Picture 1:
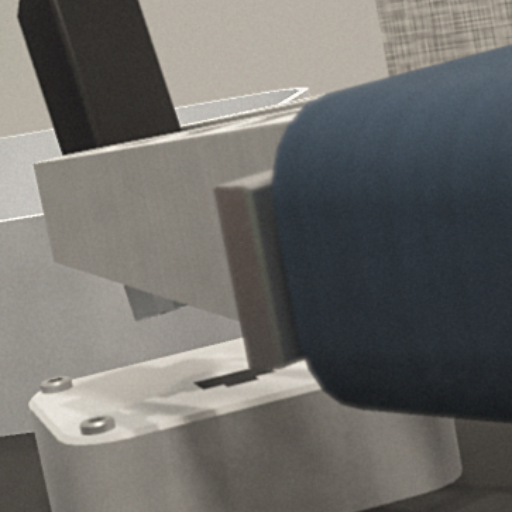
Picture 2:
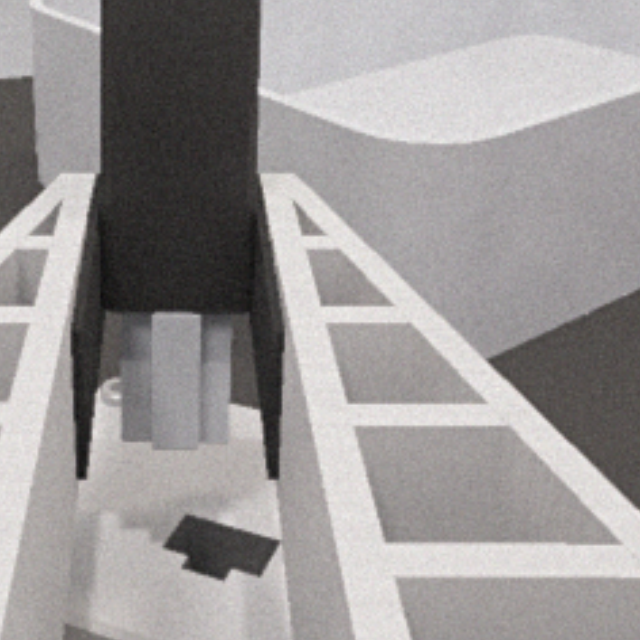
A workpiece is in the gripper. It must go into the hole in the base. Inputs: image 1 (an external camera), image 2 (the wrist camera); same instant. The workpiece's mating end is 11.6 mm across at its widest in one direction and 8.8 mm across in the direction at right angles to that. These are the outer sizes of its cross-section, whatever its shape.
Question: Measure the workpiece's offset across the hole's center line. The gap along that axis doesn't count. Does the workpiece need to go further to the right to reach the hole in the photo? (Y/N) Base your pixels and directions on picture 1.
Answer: Y
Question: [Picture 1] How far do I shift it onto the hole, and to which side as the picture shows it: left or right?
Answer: 6.6 mm to the right
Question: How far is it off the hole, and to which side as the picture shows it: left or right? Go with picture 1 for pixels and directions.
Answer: 6.6 mm to the left
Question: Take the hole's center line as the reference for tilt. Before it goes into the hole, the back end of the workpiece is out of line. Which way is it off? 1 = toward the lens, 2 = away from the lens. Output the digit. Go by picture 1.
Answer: 2
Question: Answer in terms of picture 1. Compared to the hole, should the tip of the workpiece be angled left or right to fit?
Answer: Left.
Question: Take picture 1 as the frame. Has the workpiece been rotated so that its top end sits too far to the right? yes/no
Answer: no
